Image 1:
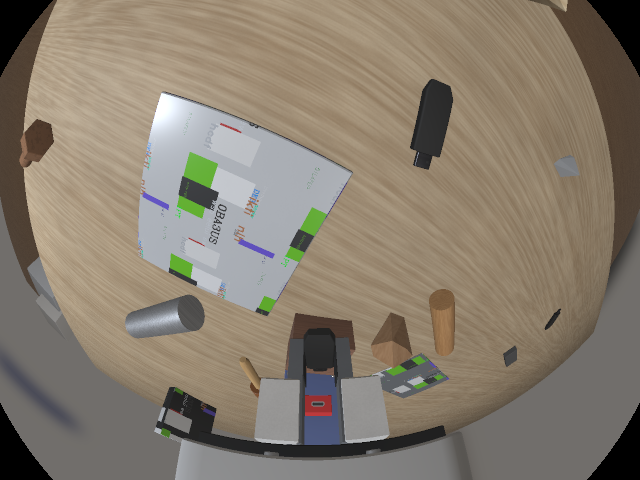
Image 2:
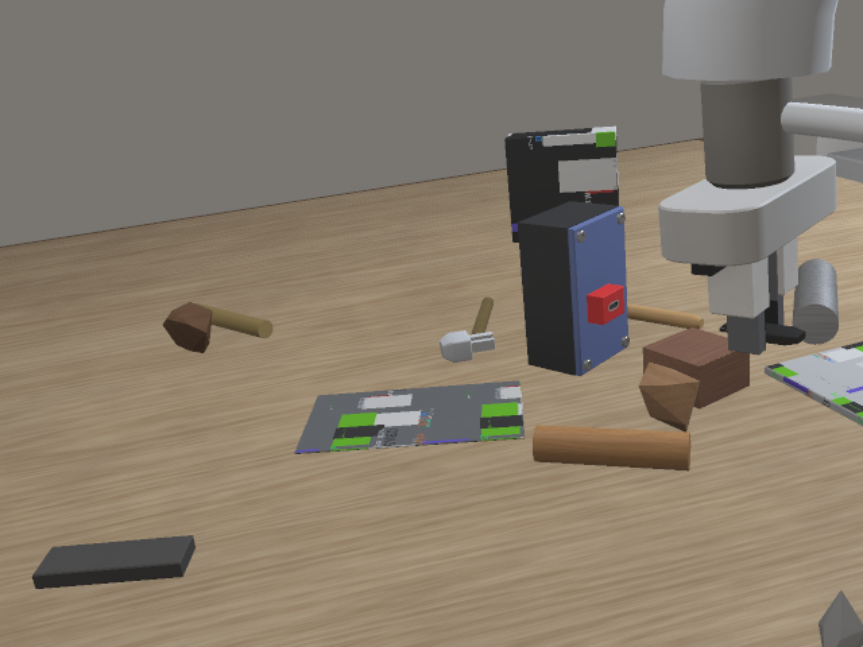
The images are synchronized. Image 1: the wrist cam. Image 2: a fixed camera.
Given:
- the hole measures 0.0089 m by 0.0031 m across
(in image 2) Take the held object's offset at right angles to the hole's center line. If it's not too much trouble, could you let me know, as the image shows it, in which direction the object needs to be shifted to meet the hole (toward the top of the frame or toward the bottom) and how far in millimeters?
Toward the top of the frame, 1 mm
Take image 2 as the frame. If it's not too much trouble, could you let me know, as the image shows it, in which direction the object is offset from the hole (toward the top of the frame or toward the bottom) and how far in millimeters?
Toward the bottom of the frame, 1 mm
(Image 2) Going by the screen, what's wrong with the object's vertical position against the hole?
It's low
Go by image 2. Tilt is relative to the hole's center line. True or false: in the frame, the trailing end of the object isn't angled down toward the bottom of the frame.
True
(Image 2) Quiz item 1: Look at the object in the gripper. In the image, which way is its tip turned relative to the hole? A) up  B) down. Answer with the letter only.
B
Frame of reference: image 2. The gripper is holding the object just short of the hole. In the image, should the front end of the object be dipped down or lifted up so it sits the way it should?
up
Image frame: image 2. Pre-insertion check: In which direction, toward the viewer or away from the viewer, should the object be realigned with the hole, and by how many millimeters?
Away from the viewer, 2 mm
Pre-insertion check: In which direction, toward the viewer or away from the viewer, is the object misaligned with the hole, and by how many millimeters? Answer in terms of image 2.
Toward the viewer, 2 mm
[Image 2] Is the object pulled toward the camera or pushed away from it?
pulled
